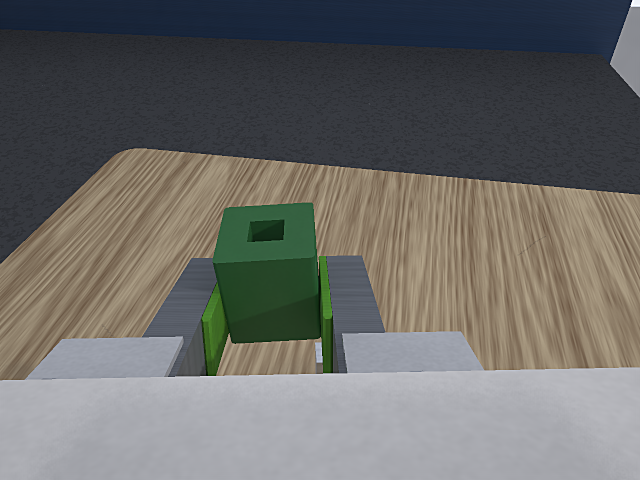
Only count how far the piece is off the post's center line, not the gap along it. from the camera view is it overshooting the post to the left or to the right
to the left

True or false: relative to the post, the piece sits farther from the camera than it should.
False

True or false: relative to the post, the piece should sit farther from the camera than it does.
True

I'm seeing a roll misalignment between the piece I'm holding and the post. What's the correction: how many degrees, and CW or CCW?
2.2° CCW

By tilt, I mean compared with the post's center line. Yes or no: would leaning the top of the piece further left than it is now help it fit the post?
no

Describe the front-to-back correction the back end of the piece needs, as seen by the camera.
Leaning toward the camera
